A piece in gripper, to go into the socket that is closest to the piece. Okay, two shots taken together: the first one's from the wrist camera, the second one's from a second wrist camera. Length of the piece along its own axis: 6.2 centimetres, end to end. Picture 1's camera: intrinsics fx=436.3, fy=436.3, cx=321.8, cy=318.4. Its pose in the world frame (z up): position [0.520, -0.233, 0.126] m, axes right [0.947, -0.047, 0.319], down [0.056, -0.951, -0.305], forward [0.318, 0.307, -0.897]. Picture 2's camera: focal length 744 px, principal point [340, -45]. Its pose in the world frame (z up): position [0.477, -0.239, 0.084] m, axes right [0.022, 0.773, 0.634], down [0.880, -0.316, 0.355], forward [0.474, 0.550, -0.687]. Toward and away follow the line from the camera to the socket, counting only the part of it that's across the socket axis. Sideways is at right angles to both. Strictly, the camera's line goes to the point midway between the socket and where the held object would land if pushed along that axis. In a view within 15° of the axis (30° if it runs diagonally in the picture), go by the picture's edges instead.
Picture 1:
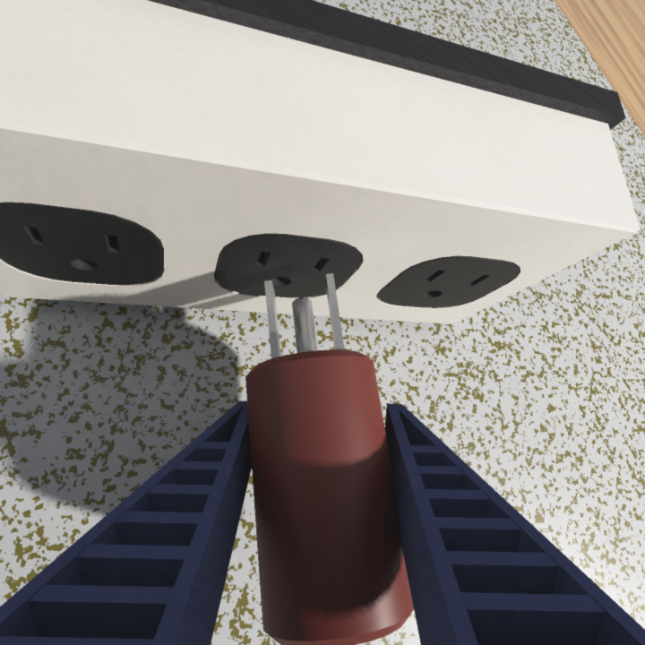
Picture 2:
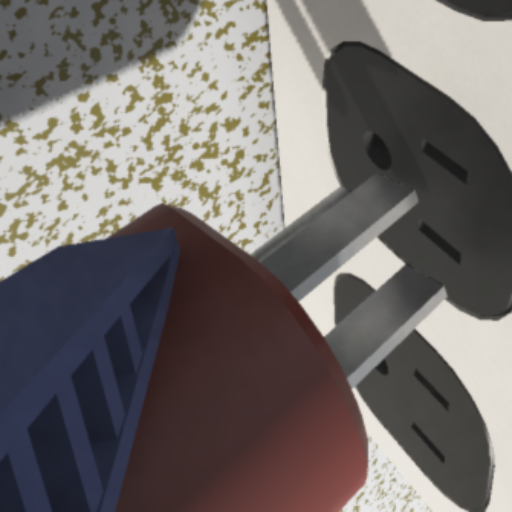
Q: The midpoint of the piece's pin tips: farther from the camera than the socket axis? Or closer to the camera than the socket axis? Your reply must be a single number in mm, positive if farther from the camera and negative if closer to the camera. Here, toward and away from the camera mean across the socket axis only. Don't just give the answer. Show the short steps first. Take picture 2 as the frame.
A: Picture 2: leading end at [383, 217], socket at [410, 177]
Picture 1: leading end at [300, 291], socket at [286, 271]
Let g be the gap along the axis, d the offset away from picture 2's camera, and s the offset downward in picture 2
s ≈ 2.1 mm
In picture 2 it looks 5.1 mm out along the axis: 0.86 g + 0.5 d - 0.01 s = 5.1
In picture 1 it looks 3.0 mm across the axis (right is positive): 0.65 d + 0.76 s = 3.0
Solving: g = 4.7 mm, d = 2.2 mm
=> 2.2
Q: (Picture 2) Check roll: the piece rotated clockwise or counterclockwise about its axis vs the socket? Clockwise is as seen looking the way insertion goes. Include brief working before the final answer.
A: Across its leading end, its midline runs from [367, 166] to [399, 266]
Matched to the socket, that would run from [381, 174] to [386, 256]
So it's rolled about 18° counterclockwise
=> counterclockwise
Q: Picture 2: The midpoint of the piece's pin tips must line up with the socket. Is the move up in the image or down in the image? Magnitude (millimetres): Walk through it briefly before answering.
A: Leading end at [383, 217], socket at [410, 177]
Gap along the axis ≈ 4.7 mm
Pushed straight in, it lands at [412, 197]
Its miss has a component of 18.1 px down in the image
Scale that way ≈ 8.75 px/mm
Offset = 18.1 / 8.75 = 2.1 mm
=> 2.1 mm up
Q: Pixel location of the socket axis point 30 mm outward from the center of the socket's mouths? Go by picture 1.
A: [289, 406]
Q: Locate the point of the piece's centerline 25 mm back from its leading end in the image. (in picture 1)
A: [313, 403]
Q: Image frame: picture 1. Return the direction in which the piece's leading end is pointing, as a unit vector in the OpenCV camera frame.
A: [-0.13, -0.94, 0.32]
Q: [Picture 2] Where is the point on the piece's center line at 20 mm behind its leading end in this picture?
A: [245, 331]
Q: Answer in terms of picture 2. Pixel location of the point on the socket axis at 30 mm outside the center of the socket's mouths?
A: [186, 326]
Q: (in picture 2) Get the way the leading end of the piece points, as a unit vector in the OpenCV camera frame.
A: [0.74, -0.39, 0.55]
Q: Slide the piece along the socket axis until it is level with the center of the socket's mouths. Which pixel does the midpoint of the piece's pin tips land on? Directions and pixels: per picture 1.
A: [299, 271]
